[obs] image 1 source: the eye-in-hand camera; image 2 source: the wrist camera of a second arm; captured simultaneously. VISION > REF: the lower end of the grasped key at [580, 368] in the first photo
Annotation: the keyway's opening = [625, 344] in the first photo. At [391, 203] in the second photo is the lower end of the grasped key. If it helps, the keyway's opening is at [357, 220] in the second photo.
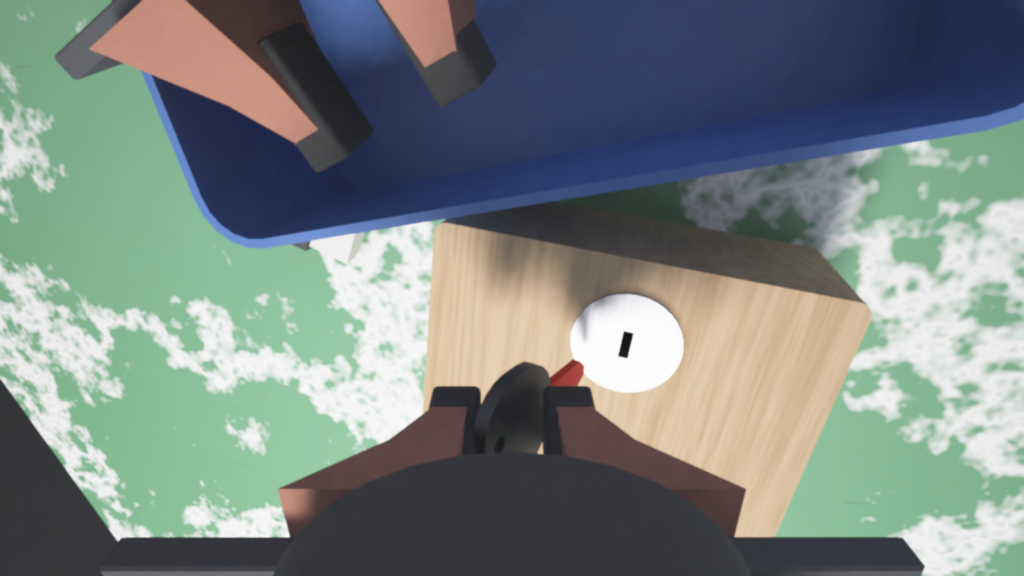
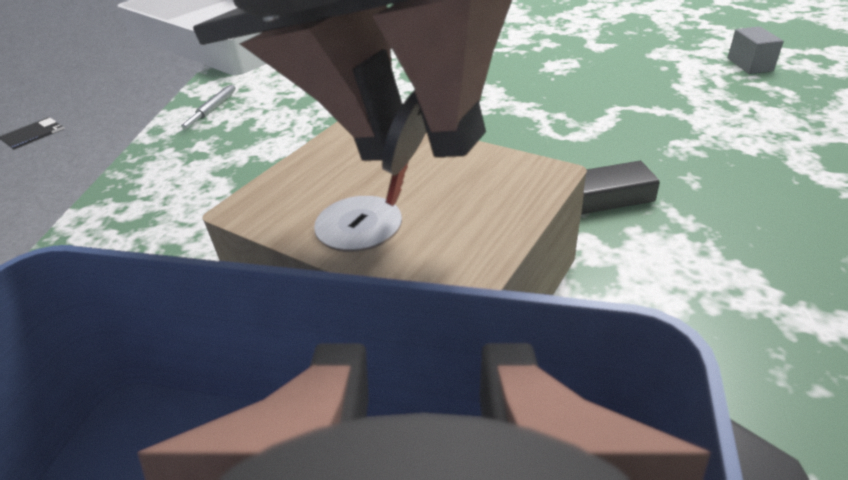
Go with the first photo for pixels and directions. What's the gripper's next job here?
Tilt the grasped key's back end 20° to the right and 2° further from the camera, pivoting on its leading end. Turn it 7° clockwise, as seen from its back end. Shift the grasped key 10.8 mm to the right and 6.2 mm nearer to the camera. Then guide it straight in.
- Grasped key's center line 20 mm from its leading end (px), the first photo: [543, 400]
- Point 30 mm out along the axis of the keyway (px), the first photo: [619, 407]
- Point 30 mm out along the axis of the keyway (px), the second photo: [343, 144]
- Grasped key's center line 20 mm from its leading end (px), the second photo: [402, 160]
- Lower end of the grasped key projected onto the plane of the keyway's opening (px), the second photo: [393, 218]
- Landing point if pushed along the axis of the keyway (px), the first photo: [583, 356]
